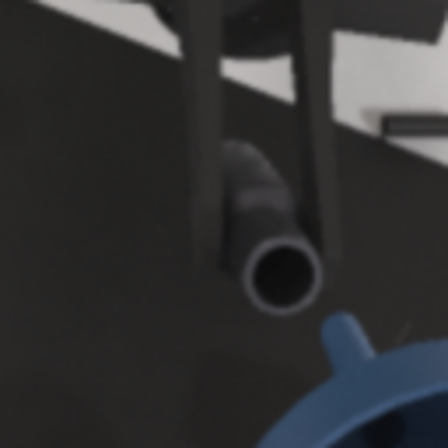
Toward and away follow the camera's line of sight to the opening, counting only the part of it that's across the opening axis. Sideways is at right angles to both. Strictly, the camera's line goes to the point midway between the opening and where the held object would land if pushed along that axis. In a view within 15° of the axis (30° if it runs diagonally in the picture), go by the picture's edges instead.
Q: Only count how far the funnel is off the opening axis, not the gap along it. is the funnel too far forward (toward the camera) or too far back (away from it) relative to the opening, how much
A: too far back, 4.8 mm
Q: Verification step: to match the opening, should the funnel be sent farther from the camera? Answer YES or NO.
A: NO
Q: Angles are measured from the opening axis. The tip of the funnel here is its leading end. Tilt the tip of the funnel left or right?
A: Left
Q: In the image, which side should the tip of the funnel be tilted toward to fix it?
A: Left
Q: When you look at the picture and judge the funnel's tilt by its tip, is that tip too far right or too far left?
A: The tip is too far right.
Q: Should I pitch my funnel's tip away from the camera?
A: Yes.
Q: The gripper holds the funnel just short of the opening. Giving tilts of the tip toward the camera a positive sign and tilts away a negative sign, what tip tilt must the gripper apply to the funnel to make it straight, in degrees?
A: -2°
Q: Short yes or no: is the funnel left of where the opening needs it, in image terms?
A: No
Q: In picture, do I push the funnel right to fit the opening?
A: No
